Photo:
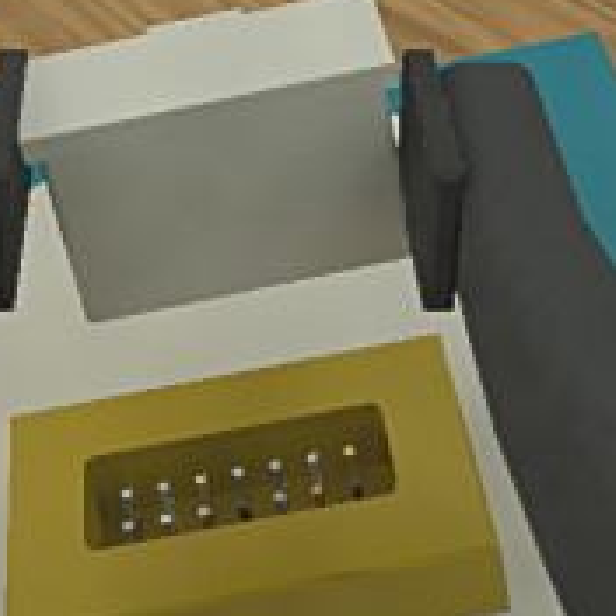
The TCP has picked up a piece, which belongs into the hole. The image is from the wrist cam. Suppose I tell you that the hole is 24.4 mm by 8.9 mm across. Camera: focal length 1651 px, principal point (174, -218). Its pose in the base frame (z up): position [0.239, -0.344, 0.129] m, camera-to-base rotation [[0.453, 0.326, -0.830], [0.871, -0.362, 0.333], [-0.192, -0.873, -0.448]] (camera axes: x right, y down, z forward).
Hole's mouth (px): (236, 474)
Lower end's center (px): (244, 252)
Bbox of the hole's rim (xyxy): [82, 400, 400, 552]
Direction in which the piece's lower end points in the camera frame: [0.19, 0.87, 0.45]
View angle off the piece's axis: 47°
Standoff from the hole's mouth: 20.3 mm
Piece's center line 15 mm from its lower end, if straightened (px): (207, 91)
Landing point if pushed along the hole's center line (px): (289, 444)
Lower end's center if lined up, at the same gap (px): (187, 282)

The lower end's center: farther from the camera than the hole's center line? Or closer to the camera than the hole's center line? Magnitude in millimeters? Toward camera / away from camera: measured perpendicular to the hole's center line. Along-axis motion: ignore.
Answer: Farther, 1.5 mm

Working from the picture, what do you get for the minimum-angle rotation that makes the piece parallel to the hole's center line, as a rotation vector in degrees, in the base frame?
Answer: [0, 0, 0]

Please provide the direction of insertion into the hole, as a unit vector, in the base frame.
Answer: [0.00, 0.00, -1.00]

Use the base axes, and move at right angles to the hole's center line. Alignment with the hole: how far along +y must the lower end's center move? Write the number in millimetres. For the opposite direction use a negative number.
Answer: -4.8

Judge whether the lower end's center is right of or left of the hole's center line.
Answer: Right

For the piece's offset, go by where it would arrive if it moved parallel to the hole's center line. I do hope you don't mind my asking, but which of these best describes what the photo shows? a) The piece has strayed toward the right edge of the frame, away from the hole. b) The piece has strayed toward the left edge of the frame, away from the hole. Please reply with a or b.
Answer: a

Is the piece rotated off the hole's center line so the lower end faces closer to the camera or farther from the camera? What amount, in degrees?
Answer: 0°

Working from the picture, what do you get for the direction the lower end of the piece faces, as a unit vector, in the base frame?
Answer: [0.00, 0.00, -1.00]

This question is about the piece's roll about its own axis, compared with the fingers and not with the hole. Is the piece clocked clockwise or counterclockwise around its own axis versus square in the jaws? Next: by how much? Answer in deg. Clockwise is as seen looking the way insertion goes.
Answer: Counterclockwise, 5°
